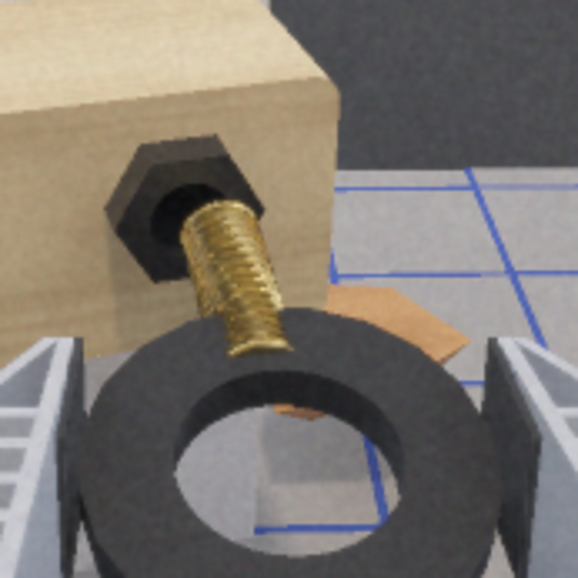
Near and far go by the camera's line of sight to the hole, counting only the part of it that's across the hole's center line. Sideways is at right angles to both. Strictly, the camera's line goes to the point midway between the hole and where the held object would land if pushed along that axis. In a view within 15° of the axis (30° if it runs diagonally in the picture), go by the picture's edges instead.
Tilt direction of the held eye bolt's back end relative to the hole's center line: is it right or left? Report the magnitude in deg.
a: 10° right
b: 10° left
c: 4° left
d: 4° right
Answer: b
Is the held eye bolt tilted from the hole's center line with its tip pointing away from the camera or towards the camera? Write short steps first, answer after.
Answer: If it were straight, the held eye bolt would be seen about 34° from end-on
It's seen about 43° from end-on
Its back end leans 43 - 34 = 9° away from the camera, so its tip points towards the camera
Answer: Towards
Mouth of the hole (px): [190, 220]
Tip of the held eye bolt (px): [219, 229]
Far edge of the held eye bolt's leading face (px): [233, 252]
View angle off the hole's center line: 33°
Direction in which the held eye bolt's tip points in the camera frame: [-0.17, -0.66, 0.73]
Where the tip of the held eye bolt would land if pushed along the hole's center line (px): [212, 217]
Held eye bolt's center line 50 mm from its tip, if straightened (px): [370, 489]
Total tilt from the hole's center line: 13°
